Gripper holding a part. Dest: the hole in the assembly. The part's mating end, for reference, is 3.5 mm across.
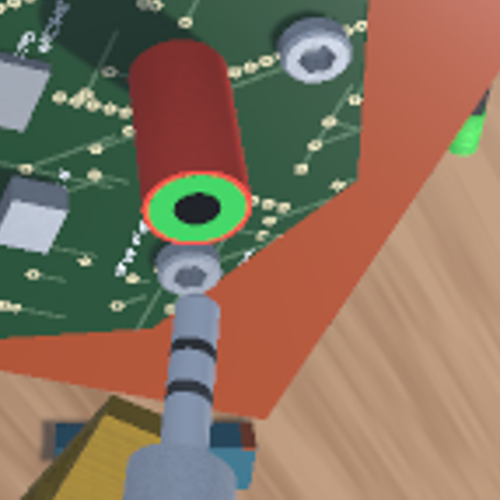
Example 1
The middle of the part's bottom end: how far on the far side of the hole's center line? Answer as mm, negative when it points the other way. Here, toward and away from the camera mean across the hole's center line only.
-0.6
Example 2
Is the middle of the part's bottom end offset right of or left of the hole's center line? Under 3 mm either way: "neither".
neither
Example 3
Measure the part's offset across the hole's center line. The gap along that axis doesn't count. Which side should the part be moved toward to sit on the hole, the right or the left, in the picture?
right
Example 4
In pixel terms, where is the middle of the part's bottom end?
[198, 303]
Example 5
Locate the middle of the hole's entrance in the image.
[197, 208]
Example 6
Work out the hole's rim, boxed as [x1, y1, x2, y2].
[173, 192, 221, 224]
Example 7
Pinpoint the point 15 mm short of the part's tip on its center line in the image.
[180, 489]
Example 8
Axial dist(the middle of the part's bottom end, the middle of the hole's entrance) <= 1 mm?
no
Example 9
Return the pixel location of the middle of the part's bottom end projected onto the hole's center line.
[211, 306]
